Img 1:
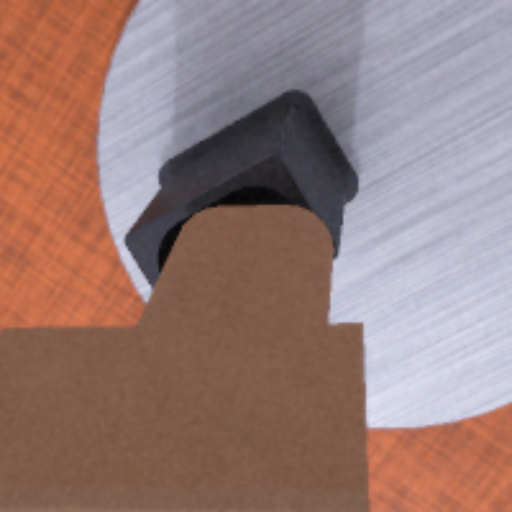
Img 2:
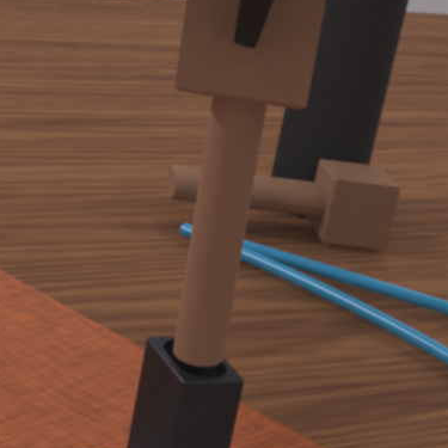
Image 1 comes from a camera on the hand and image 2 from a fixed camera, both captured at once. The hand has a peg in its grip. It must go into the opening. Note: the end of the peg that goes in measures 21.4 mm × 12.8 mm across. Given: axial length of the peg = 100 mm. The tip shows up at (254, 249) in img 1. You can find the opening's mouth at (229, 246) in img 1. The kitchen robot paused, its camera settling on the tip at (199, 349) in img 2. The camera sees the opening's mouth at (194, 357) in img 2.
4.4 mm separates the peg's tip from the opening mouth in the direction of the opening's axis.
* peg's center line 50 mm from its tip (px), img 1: (215, 396)
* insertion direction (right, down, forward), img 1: [0.18, -0.22, 0.96]
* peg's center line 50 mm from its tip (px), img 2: (229, 163)
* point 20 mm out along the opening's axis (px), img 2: (208, 287)
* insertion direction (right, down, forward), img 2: [-0.15, 0.93, 0.35]
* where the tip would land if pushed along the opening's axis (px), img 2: (196, 364)
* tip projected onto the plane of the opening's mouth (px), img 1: (257, 241)
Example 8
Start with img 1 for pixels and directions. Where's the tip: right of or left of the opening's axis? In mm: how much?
right, 3.3 mm
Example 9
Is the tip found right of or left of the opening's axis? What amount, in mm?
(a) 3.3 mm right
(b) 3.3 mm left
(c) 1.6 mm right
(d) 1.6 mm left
a
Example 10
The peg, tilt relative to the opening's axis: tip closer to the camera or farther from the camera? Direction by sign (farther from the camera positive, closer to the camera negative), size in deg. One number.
-1
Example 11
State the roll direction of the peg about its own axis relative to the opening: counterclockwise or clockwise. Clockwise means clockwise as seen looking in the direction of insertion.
clockwise
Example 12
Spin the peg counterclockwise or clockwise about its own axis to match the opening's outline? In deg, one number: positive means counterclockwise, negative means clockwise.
28
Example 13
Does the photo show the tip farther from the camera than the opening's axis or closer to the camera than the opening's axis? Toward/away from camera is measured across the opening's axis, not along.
closer
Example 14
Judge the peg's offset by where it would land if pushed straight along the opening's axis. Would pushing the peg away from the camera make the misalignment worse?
No
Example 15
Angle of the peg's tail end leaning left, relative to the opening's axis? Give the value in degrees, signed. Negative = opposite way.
-1
